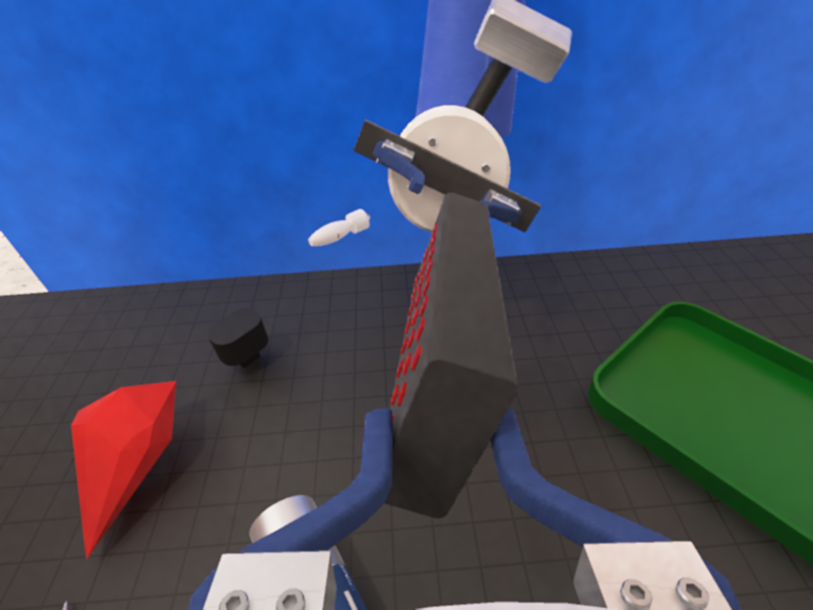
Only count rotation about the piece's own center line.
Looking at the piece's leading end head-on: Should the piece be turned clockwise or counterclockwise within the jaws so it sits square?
clockwise
